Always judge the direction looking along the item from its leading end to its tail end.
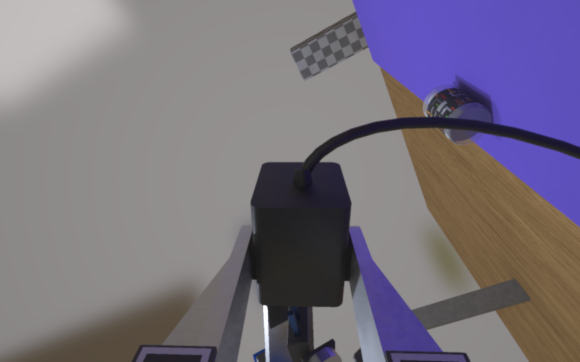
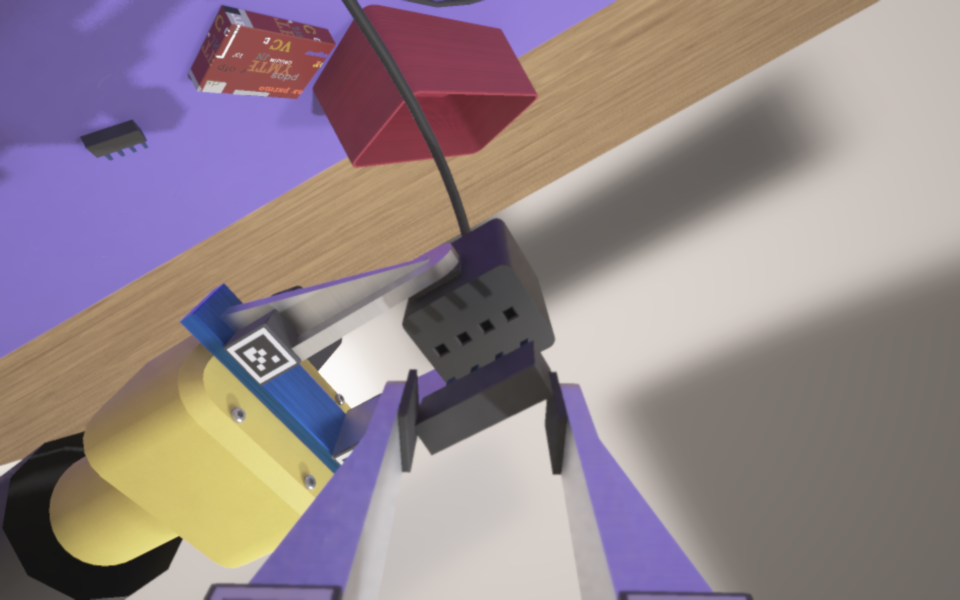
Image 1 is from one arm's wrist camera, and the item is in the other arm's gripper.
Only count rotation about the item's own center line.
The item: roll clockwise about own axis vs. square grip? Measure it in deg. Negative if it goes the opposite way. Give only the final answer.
31.6
